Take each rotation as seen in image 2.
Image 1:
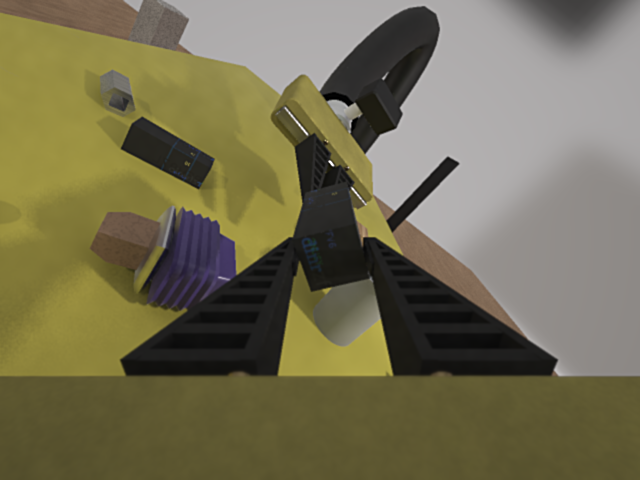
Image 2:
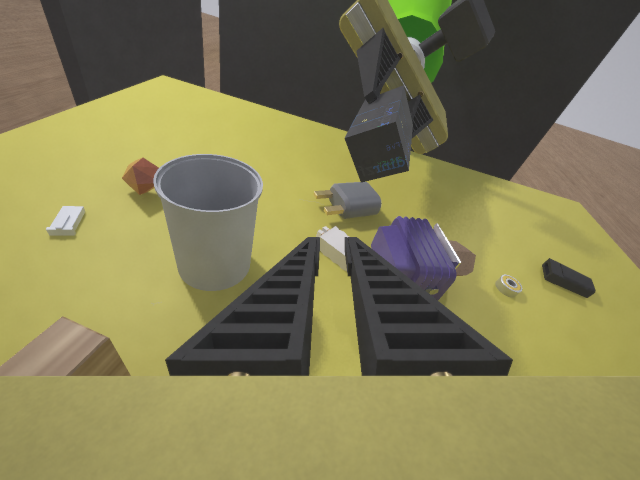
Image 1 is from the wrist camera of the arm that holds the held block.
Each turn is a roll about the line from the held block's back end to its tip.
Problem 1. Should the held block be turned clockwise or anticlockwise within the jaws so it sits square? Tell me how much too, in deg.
16 degrees anticlockwise
